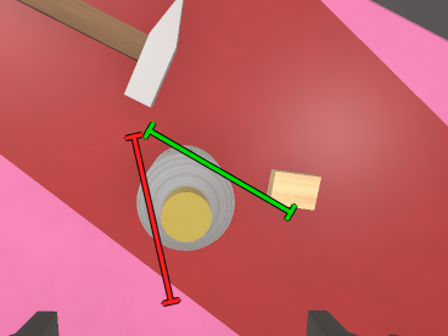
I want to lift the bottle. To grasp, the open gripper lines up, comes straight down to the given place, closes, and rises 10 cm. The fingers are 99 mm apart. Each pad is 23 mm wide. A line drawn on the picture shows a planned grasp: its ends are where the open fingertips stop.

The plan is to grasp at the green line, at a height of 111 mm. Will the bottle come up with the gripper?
No.
